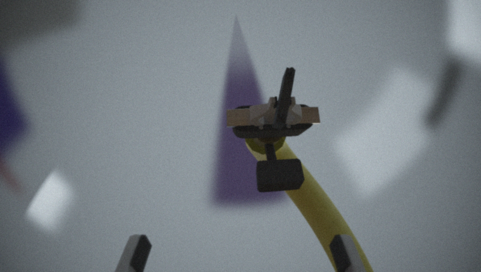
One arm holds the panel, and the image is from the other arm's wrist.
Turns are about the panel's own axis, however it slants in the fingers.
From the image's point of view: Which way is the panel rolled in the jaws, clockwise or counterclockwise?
Clockwise
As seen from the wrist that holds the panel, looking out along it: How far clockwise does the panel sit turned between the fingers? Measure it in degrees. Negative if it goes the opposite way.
-17
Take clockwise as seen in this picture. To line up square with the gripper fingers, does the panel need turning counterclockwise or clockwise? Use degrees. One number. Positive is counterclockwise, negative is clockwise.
17
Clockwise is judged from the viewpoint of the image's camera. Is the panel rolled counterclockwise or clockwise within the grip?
Clockwise
